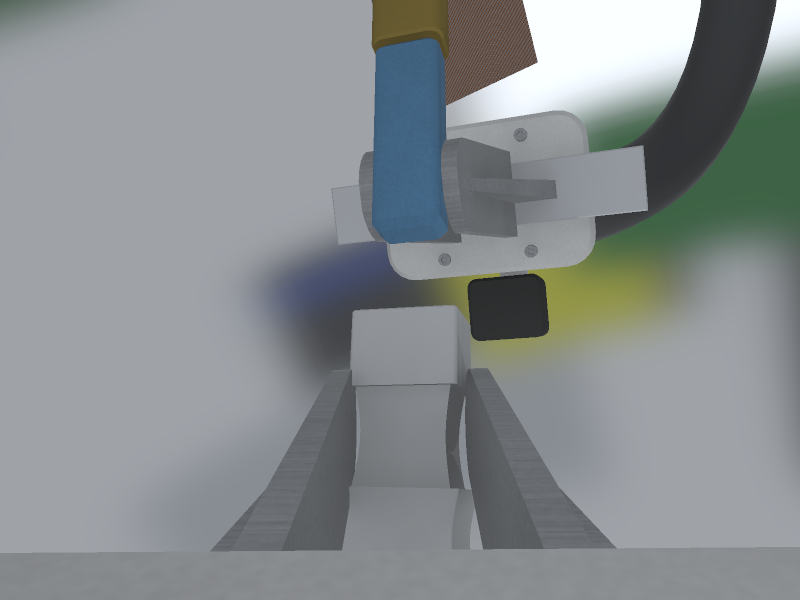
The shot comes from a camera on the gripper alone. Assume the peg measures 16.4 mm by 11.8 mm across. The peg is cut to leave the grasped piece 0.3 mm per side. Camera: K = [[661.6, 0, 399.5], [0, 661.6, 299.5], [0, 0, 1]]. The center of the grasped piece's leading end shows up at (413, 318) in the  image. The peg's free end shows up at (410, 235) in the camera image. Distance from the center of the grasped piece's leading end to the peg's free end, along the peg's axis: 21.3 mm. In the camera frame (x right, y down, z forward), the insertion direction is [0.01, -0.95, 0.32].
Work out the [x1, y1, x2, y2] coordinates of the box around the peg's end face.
[379, 225, 440, 244]

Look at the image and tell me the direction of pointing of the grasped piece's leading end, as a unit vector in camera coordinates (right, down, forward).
[0.02, -0.96, 0.29]

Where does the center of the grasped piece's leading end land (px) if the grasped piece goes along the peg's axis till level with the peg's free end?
(413, 228)

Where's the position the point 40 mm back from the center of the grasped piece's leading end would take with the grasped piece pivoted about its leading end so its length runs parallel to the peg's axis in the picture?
(413, 511)

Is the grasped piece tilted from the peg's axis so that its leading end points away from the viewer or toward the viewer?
toward

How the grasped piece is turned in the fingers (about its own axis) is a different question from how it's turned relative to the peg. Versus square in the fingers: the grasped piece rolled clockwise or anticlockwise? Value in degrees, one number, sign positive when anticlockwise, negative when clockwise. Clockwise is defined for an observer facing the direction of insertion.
15

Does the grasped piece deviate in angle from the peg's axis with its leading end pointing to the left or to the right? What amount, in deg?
right, 1°

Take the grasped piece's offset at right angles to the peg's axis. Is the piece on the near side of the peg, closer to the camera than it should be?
Yes

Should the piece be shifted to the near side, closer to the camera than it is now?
No

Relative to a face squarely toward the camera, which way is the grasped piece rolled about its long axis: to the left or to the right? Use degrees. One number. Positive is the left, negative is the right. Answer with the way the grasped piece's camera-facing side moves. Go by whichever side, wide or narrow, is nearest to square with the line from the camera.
15

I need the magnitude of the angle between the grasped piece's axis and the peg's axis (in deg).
2°
